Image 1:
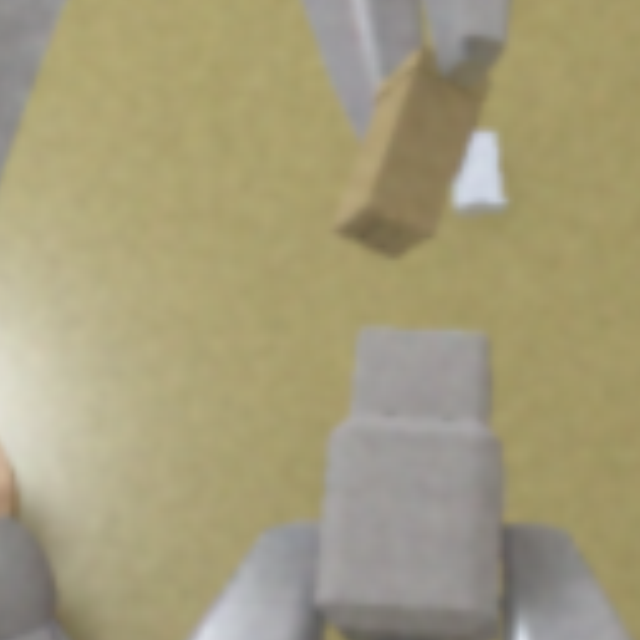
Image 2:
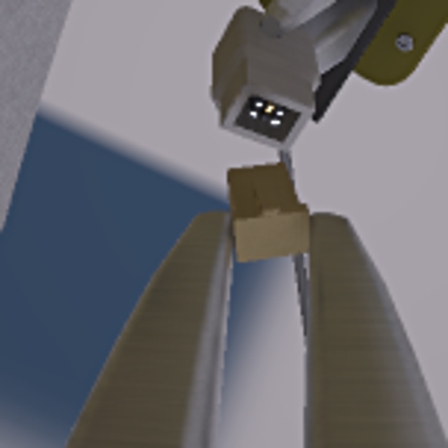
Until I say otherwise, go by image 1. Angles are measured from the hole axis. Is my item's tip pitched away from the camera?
Yes.
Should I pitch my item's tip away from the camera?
No.
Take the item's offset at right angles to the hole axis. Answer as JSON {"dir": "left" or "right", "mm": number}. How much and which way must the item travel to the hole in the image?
{"dir": "right", "mm": 5}
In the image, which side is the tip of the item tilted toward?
Left
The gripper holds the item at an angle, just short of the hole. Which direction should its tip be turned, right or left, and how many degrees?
Right, 13 degrees
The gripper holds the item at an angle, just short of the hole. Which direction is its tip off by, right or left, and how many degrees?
Left, 13 degrees
